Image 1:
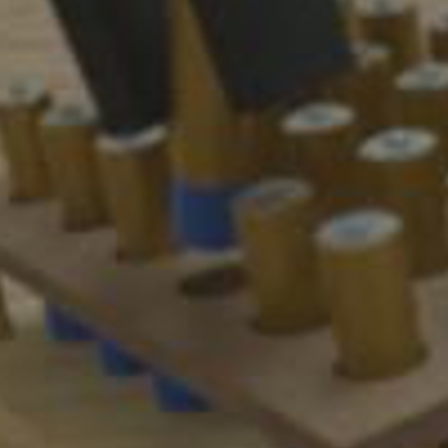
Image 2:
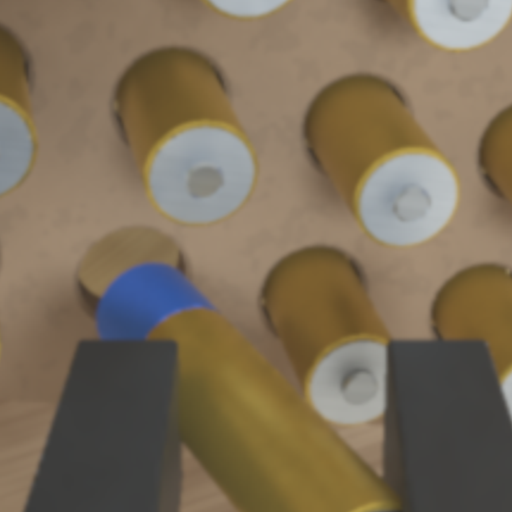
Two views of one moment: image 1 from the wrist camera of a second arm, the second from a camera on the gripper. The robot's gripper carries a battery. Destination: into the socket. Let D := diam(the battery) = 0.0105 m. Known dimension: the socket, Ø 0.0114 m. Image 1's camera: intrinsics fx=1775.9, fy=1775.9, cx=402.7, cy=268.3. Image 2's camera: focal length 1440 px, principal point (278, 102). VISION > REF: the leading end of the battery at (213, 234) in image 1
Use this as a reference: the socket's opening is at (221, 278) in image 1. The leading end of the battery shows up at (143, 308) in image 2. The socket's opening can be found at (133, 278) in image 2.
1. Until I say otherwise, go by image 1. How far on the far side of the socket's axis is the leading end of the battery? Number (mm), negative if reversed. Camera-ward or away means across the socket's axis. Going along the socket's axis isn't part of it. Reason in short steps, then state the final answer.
Image 1: tip at (213, 234), socket at (221, 278)
Image 2: tip at (143, 308), socket at (133, 278)
Let g be the gap along the axis, d the offset away from image 1's camera, and s the offset to the right in image 1
s ≈ 0.3 mm
In image 1 it looks 6.2 mm out along the axis: 0.92 g + 0.38 d = 6.2
In image 2 it looks 3.2 mm out along the axis: 0.5 g - 0.66 d - 0.56 s = 3.2
Solving: g = 6.7 mm, d = 0.0 mm
Answer: 0.0

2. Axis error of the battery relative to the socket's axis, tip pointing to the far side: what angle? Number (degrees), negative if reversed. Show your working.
If it were straight, the battery would be seen about 69° from end-on
It's seen about 58° from end-on
Its back end leans 69 - 58 = 11° to the near side, so its tip points to the far side
Answer: 11

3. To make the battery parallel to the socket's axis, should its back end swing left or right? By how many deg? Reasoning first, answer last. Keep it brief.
Tip at (213, 234)
20 mm back along its center line: (211, 107)
If it were straight, that would be at (183, 99)
The difference has a component of 25.4 px right
At about 7.47 px/mm, that's 25.4 / 7.47 = 3.4 mm
Its back end leans asin(3.4 / 20) = 10° that way, so its tip points left
Answer: 10° left

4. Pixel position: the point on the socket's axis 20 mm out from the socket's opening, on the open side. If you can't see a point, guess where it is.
(192, 146)

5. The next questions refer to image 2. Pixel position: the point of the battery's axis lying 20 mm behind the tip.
(230, 407)

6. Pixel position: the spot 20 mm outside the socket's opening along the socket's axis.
(162, 382)

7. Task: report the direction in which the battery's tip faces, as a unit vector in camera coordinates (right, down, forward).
[-0.47, -0.33, 0.82]

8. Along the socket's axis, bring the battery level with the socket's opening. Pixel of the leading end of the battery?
(134, 276)

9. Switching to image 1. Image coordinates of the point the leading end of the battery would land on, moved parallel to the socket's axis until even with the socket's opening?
(223, 277)
